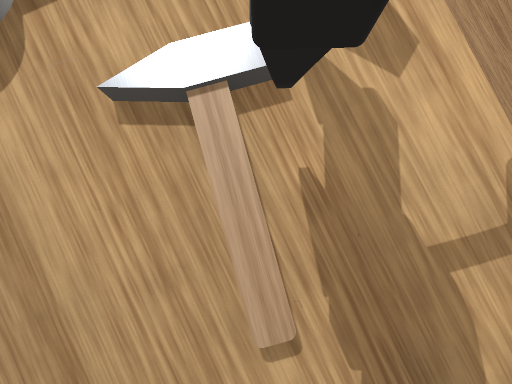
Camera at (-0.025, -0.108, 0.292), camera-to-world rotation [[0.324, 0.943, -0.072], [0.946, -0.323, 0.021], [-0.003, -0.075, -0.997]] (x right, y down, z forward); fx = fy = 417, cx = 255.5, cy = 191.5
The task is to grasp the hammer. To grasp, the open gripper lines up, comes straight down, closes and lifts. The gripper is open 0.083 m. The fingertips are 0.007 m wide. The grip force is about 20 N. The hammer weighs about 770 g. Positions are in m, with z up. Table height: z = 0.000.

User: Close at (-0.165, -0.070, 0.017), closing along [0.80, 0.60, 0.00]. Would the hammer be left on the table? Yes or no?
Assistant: Yes
